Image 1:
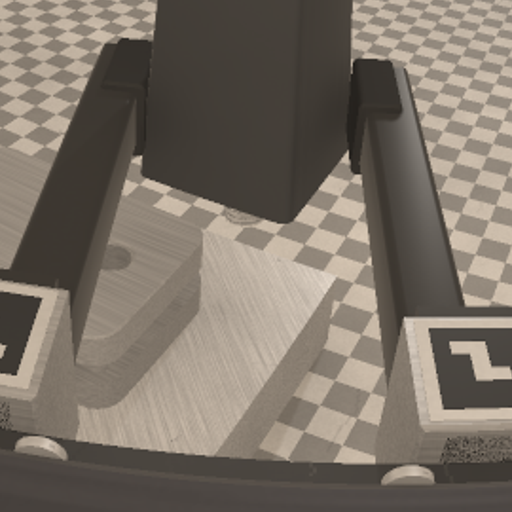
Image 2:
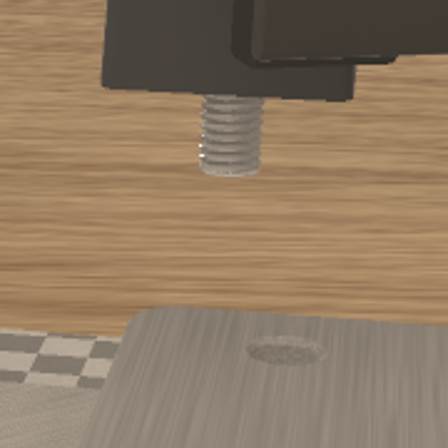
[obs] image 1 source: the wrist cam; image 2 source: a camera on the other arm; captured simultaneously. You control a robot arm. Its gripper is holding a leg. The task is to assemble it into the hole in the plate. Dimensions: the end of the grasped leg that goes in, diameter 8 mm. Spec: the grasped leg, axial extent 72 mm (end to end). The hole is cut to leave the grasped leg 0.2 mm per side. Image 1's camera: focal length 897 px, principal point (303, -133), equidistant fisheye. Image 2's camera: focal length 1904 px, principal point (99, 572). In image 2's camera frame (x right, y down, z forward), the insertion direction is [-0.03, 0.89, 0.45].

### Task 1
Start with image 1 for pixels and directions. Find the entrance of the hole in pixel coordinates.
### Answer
(111, 254)
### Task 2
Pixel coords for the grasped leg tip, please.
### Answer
(244, 216)
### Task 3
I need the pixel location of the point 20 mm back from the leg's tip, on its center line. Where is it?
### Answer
(249, 128)
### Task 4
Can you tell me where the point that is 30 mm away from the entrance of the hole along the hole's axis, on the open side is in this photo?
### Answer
(109, 132)
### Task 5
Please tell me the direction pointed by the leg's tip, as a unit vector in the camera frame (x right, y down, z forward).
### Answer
[-0.08, 0.97, 0.25]
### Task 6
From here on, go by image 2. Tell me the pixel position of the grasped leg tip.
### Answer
(229, 169)
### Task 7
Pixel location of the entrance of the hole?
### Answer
(284, 350)
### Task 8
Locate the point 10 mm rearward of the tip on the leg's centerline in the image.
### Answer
(233, 90)
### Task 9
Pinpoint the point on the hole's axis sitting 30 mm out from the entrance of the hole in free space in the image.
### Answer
(304, 94)
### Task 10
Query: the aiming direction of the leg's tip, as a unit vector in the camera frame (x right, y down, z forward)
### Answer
[-0.02, 0.88, 0.47]
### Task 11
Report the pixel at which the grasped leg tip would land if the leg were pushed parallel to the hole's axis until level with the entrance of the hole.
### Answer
(222, 279)
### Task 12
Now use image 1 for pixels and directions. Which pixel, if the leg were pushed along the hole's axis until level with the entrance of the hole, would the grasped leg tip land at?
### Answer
(240, 272)
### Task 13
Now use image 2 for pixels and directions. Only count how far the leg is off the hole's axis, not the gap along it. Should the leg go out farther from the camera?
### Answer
No
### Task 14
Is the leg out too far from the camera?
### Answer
Yes
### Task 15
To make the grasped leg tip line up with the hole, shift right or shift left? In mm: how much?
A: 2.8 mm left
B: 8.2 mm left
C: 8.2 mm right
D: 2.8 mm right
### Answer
C
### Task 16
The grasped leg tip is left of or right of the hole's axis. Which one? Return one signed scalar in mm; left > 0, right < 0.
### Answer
8.2
